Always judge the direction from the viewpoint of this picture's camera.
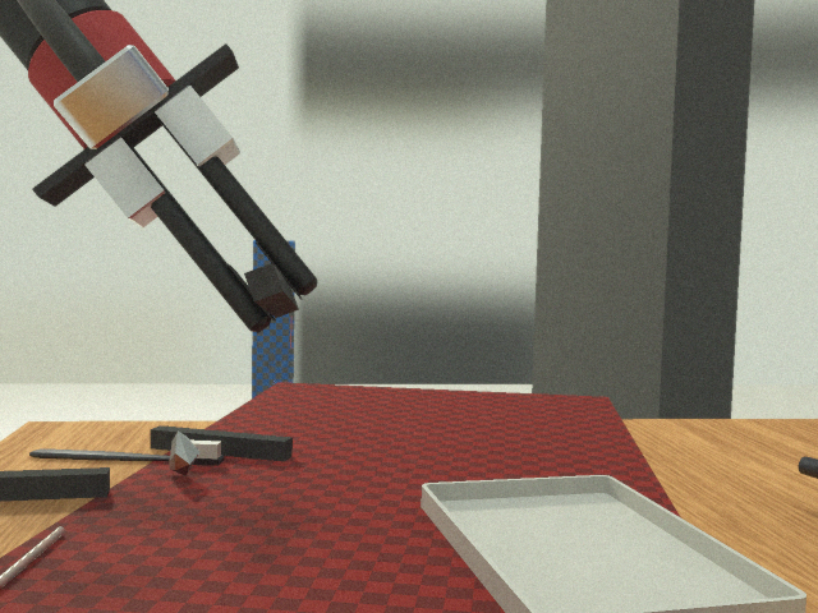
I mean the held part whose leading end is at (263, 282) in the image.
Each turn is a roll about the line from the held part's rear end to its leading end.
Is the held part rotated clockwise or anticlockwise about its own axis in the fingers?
clockwise
